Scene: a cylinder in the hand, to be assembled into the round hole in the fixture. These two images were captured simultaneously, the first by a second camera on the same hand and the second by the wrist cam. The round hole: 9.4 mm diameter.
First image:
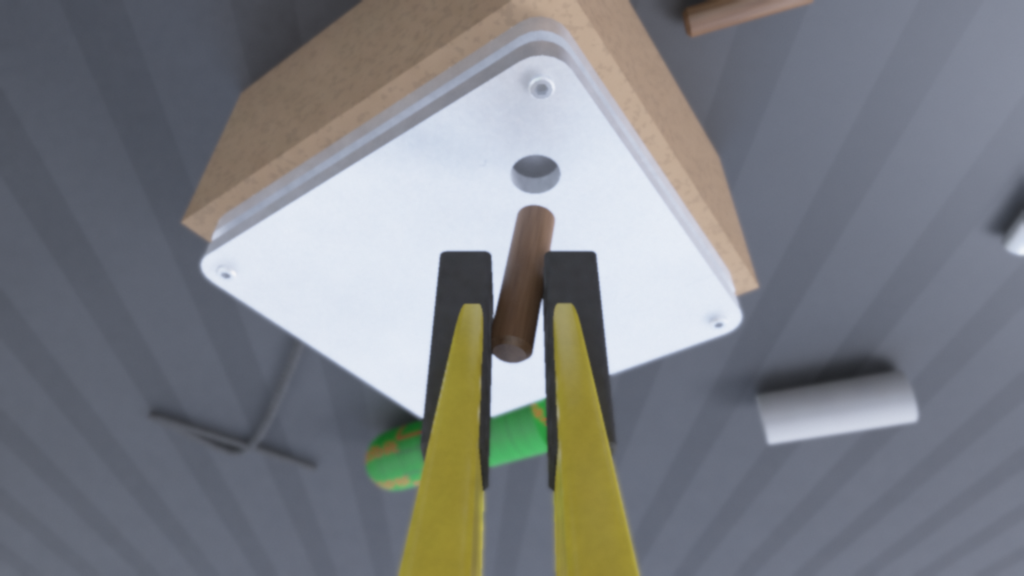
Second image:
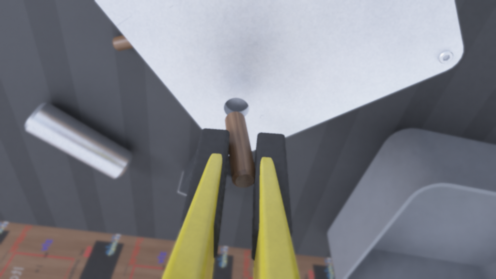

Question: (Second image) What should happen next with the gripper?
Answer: Swing the cylinder's back end 9° to the left and 2° further from the camera, pivoting on its tip. Shift the cylinder 1.8 mm further from the camera. Then guide it straight in.
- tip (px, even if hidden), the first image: x=536, y=215
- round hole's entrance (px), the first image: x=535, y=174
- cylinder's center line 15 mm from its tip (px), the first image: x=524, y=279
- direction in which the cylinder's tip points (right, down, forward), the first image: [0.16, -0.77, 0.62]
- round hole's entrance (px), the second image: x=236, y=108
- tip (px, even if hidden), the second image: x=234, y=118
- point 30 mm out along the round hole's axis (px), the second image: x=230, y=165
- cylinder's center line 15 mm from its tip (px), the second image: x=239, y=146
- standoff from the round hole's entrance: 8.9 mm
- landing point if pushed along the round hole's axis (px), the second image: x=236, y=104
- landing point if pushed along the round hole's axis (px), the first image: x=535, y=182

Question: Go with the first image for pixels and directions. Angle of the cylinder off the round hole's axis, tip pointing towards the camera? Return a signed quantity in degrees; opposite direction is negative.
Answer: 1
